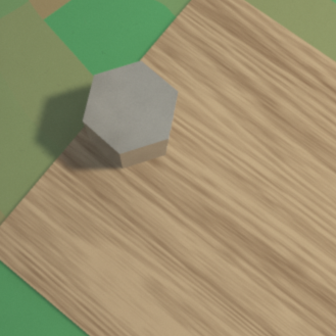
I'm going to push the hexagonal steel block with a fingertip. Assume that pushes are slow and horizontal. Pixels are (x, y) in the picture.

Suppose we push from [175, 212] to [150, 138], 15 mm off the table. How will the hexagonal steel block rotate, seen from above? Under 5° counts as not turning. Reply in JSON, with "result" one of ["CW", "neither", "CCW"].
{"result": "CCW"}

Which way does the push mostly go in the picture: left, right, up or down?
up
